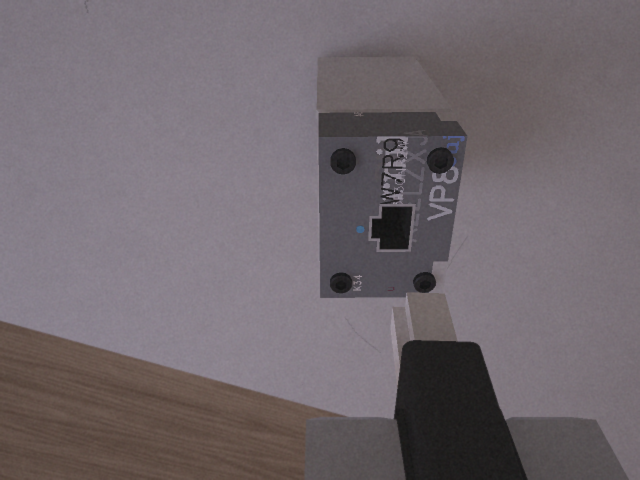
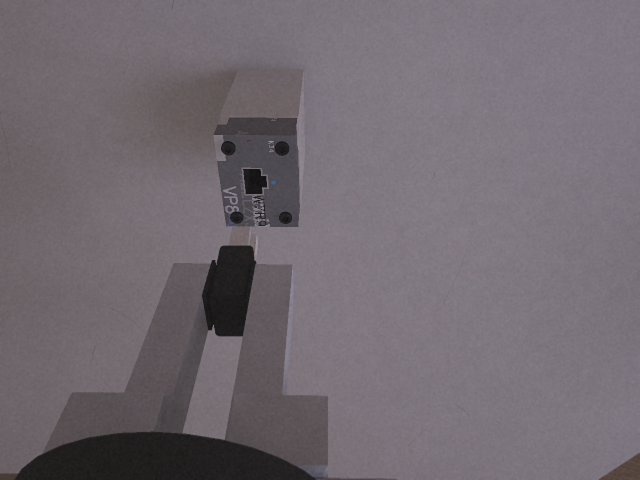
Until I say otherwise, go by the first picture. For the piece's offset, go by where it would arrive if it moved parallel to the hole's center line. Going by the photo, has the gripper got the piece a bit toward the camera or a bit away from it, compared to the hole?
A bit toward the camera, 2.9 mm.

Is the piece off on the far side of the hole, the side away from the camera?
No

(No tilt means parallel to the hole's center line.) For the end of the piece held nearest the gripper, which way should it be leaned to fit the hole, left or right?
right

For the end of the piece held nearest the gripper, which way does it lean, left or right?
left

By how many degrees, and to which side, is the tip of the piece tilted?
2° to the right

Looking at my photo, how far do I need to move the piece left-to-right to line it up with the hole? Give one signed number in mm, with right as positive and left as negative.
-0.7 mm

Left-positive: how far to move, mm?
0.7 mm

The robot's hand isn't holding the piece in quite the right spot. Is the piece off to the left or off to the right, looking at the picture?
It's off to the right.
